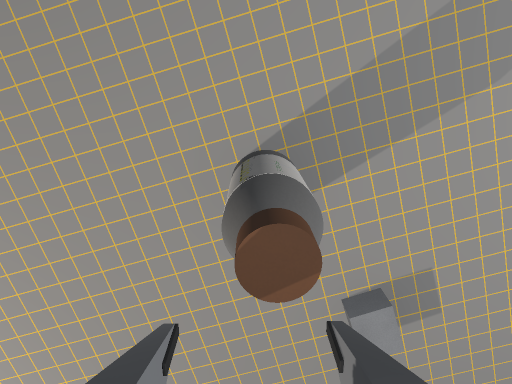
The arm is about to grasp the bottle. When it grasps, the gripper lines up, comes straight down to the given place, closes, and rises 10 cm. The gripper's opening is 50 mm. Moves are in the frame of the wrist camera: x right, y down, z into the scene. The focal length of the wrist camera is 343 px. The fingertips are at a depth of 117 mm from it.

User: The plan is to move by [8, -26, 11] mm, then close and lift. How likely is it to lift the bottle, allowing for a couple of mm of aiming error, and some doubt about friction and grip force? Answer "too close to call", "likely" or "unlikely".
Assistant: likely
